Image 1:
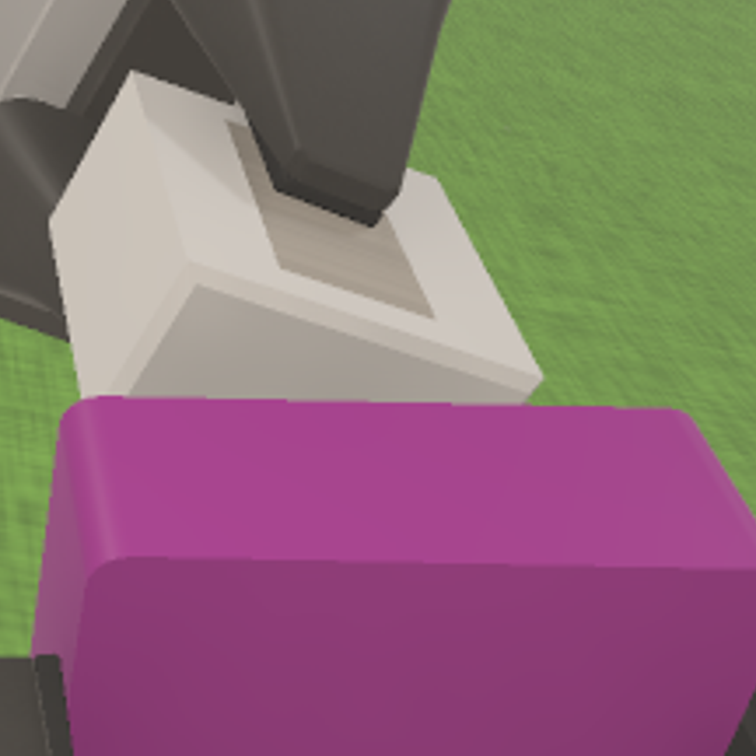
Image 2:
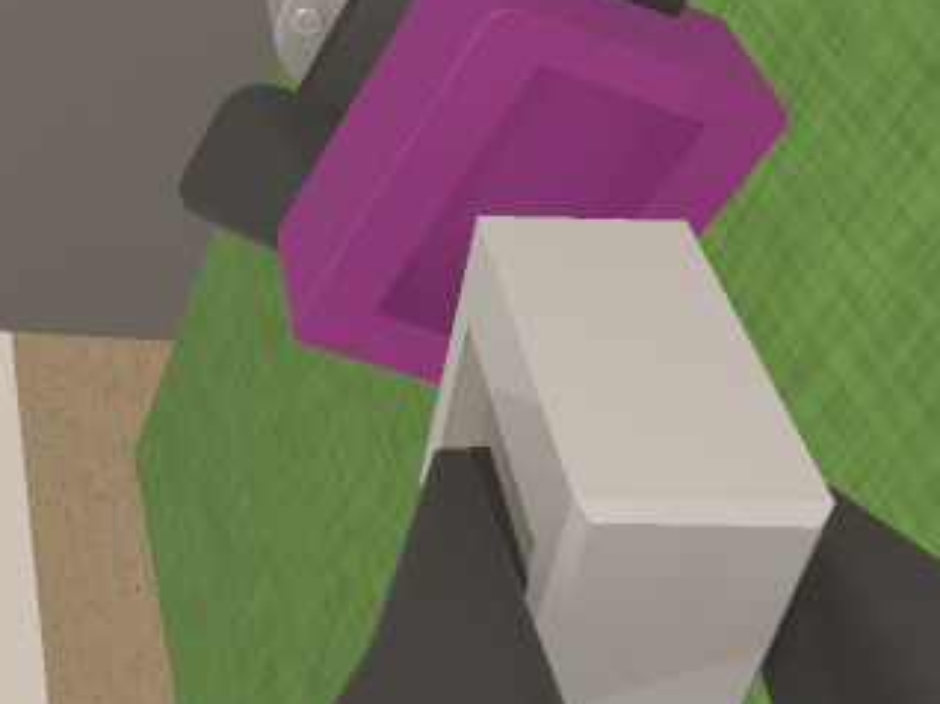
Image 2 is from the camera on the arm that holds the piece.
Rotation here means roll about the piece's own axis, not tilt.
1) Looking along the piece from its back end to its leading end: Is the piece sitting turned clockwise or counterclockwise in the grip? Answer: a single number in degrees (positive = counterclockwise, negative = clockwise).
-2.2
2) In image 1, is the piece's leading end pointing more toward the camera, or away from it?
toward
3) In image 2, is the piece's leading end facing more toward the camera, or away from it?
away
